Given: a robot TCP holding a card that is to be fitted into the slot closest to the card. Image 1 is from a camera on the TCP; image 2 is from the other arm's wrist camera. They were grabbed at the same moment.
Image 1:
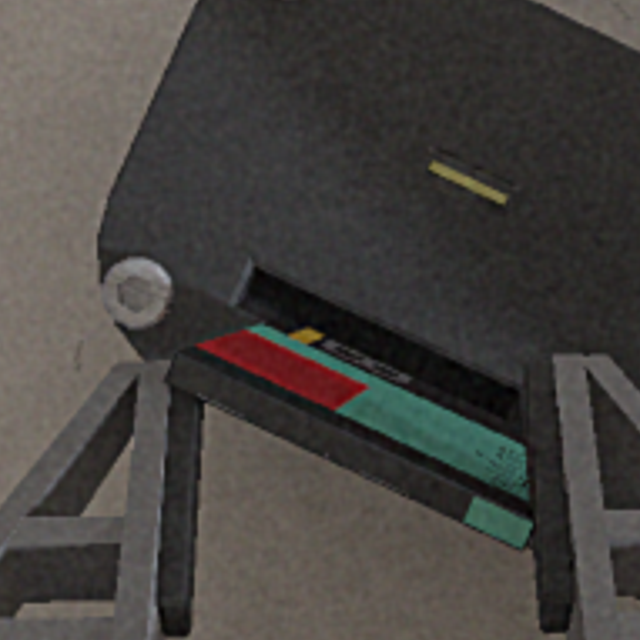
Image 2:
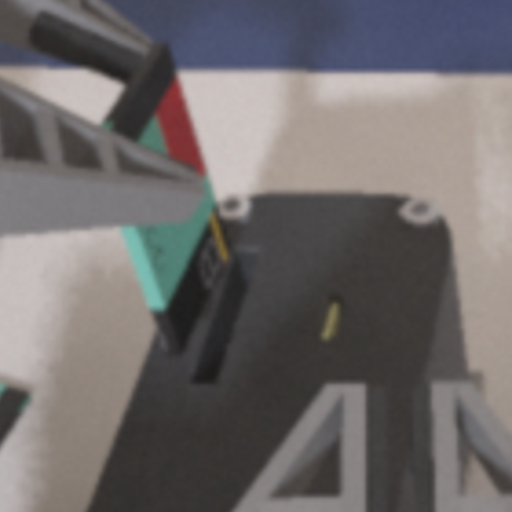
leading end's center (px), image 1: [416, 393]
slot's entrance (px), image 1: [386, 353]
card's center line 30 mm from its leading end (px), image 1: [352, 446]
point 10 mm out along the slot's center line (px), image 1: [388, 365]
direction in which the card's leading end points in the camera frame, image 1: [0.19, -0.13, 0.97]
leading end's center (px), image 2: [201, 300]
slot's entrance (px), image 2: [225, 312]
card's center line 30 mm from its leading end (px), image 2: [134, 103]
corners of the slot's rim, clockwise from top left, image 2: [235, 248], [259, 249], [214, 382], [189, 380]
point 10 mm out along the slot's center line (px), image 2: [208, 261]
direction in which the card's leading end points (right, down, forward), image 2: [0.18, 0.73, 0.66]
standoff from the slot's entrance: 5.6 mm
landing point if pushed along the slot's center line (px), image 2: [210, 328]
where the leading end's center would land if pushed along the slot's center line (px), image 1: [414, 385]
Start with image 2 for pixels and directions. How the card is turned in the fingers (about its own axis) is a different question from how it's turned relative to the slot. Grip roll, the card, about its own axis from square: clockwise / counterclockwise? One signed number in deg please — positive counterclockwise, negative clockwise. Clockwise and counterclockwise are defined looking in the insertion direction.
-25
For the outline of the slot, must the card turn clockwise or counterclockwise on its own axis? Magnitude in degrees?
clockwise, 1 deg
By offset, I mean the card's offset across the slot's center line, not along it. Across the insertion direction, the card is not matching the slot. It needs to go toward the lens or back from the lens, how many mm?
Back from the lens, 2.1 mm.
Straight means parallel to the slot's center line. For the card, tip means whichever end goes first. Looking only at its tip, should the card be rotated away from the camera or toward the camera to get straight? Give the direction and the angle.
Away from the camera, 9°
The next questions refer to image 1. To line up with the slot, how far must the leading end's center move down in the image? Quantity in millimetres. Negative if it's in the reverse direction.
-2.6
